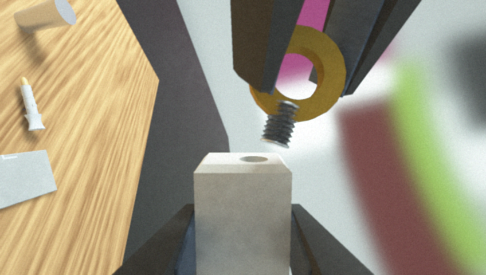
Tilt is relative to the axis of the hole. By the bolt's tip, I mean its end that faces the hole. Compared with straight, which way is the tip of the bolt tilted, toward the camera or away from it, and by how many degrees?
Toward the camera, 13°
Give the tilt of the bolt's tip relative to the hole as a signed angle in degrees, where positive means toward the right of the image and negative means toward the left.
-16°
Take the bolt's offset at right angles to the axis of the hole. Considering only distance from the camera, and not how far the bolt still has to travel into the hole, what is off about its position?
It is too close to the camera
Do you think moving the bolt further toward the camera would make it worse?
Yes
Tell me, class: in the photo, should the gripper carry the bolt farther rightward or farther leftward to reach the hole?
It should carry it farther leftward.
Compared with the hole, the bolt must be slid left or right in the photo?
Left
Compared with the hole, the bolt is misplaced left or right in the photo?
Right
